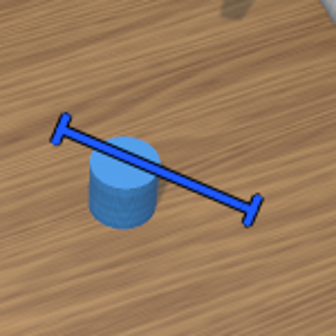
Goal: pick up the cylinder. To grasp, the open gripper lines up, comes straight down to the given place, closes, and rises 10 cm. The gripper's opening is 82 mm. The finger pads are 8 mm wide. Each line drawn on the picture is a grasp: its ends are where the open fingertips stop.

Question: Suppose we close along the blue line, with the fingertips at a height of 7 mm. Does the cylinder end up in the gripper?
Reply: No
